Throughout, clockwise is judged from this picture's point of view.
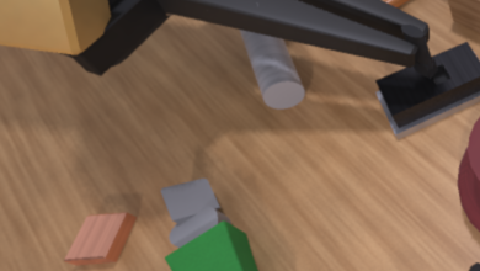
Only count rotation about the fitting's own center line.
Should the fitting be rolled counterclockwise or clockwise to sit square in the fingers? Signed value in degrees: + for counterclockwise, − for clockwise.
16
